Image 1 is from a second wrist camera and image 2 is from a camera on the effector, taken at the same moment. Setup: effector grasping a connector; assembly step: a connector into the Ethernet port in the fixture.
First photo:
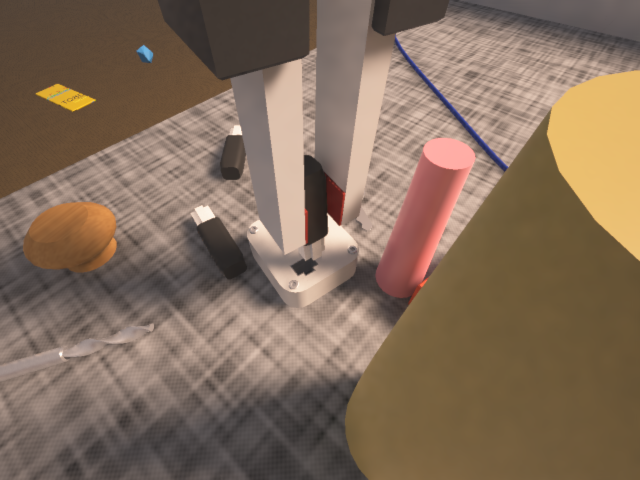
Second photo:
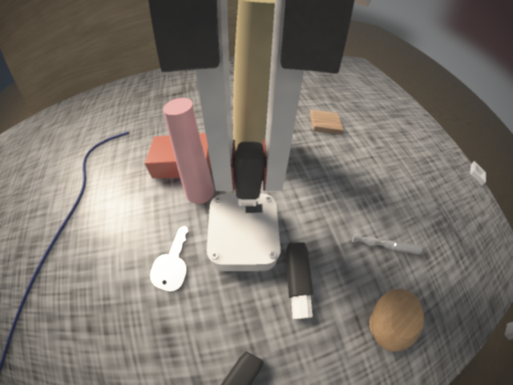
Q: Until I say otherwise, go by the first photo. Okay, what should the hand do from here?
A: Swing the connector's top 3 degrees right and 2 degrees towards the camera, pivoting on its tip. Move the connector 4.4 mm left and 2.4 mm towards the camera. Then slide it straight in.
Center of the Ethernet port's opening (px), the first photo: [304, 265]
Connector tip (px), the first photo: [311, 251]
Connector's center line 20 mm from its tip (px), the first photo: [308, 224]
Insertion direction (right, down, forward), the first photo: [0.00, 0.60, 0.80]
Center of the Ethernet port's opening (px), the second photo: [254, 208]
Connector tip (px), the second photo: [247, 201]
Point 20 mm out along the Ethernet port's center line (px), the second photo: [255, 192]
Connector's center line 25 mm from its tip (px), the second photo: [248, 181]
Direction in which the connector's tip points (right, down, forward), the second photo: [-0.06, 0.51, 0.86]
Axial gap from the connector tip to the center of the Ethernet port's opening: 8.8 mm
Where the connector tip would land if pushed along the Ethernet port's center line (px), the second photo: [247, 208]
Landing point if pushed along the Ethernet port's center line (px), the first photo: [312, 260]
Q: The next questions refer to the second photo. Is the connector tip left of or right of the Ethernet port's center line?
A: Left
